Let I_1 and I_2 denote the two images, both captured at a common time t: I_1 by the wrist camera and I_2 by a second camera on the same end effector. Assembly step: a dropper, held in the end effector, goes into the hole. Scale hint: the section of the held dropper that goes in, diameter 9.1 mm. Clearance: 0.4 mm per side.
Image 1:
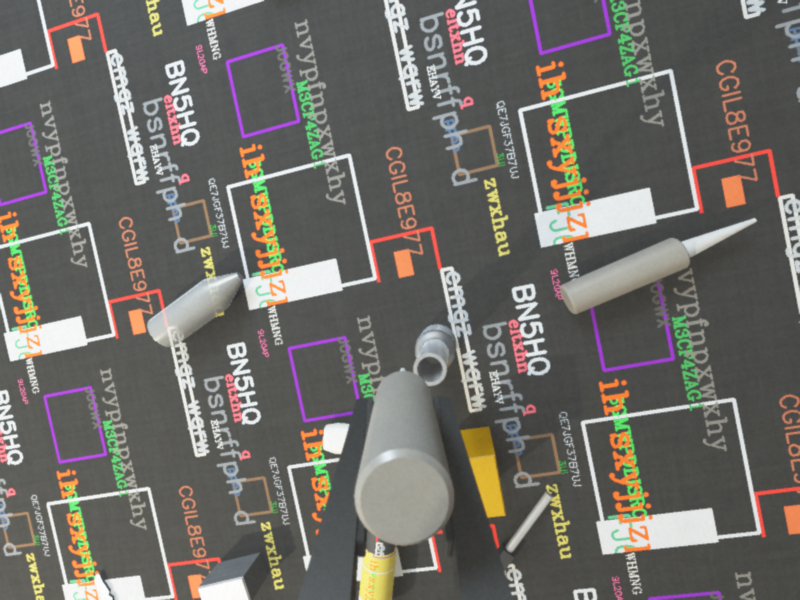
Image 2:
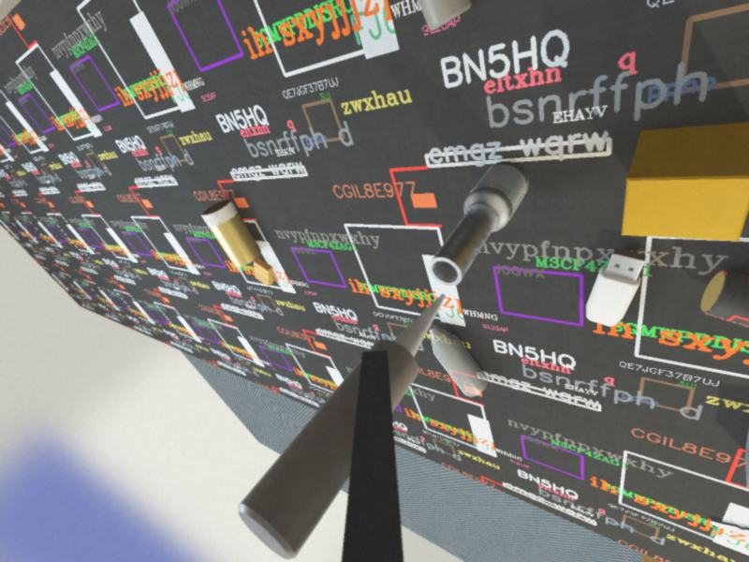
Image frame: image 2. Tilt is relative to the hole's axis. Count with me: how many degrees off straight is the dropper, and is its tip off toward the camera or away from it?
7.0 degrees, away from the camera.
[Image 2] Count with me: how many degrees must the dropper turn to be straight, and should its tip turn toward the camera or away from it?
7.0 degrees, toward the camera.
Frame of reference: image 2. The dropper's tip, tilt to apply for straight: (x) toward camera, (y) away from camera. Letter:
x
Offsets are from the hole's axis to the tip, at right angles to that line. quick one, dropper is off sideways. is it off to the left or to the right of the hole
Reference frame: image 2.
to the right
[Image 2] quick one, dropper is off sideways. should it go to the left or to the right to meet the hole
to the left
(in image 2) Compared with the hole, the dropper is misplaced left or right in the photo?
Right
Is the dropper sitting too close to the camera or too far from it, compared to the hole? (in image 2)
Too far
